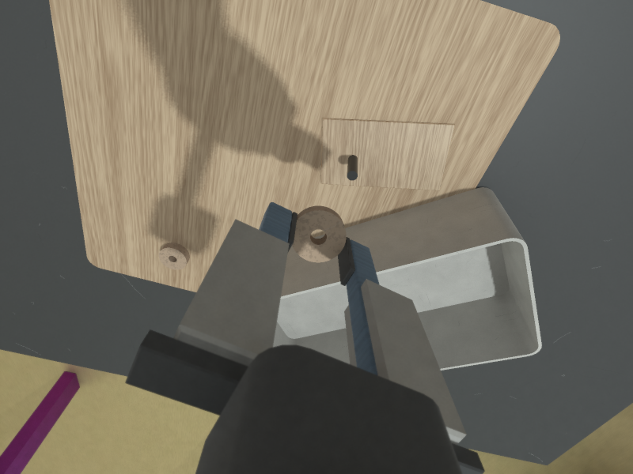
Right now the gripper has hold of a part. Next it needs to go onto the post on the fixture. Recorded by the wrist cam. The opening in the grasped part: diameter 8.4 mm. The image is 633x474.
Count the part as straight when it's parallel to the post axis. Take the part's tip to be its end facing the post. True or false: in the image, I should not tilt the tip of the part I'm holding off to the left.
True

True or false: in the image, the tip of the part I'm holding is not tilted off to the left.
False

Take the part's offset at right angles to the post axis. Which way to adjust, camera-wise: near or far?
Far.

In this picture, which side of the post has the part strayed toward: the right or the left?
It has strayed toward the left.

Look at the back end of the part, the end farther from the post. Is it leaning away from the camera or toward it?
Toward it

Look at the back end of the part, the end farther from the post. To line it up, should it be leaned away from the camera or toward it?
Away
